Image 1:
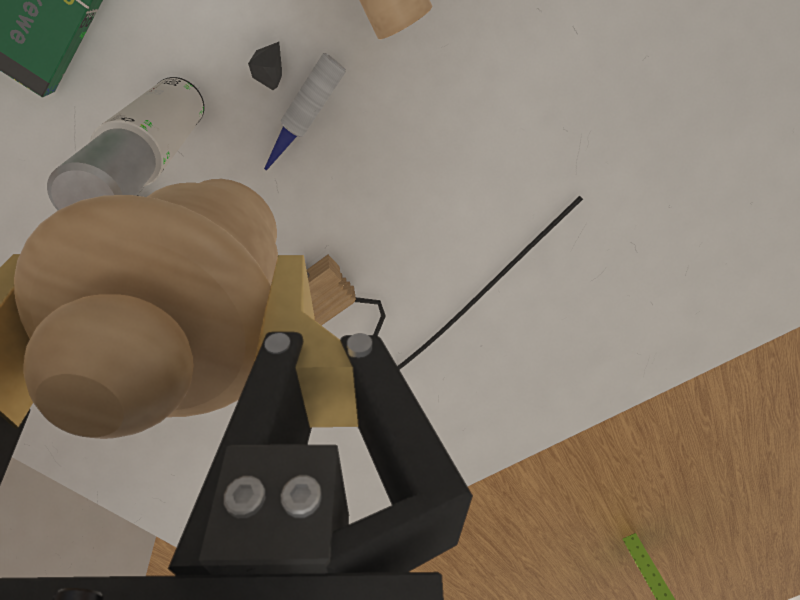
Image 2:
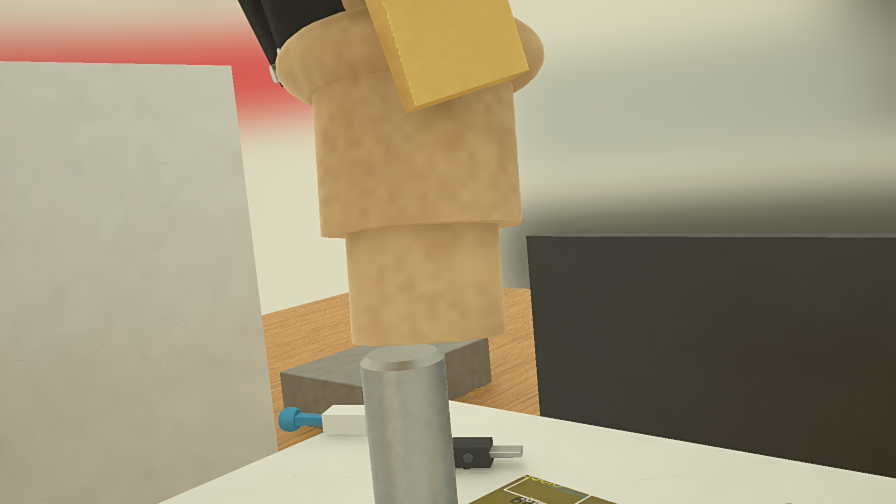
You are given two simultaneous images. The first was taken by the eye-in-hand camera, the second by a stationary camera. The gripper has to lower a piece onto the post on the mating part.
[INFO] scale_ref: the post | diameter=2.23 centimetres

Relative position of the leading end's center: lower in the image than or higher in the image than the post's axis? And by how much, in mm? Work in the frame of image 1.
7 mm lower
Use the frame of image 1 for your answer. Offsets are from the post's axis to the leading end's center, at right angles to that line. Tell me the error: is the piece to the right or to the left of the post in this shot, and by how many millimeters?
To the right, 45 millimeters
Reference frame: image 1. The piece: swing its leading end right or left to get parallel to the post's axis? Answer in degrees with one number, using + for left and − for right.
8
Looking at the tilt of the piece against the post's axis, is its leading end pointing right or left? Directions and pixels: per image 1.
Right
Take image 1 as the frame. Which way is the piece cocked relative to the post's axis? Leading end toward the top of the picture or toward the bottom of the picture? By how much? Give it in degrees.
4° down
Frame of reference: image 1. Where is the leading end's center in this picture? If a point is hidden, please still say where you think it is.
[227, 227]
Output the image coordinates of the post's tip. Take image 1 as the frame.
[84, 198]
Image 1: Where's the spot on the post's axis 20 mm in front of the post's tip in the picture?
[58, 224]
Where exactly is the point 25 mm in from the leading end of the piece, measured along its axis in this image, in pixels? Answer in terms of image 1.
[201, 259]
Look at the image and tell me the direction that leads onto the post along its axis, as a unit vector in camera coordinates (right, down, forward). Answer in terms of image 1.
[-0.17, -0.55, 0.82]
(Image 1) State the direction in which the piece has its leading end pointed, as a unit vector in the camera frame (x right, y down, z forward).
[-0.02, -0.49, 0.87]
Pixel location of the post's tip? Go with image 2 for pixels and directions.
[401, 352]
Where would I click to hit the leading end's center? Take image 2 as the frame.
[429, 337]
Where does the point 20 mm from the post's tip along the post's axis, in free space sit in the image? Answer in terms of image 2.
[394, 277]
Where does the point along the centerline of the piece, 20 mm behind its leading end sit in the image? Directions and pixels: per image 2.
[422, 240]
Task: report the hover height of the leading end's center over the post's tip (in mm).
14
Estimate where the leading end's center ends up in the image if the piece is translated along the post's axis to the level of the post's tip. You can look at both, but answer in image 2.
[435, 402]
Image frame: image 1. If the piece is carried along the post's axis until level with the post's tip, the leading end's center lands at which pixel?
[232, 210]
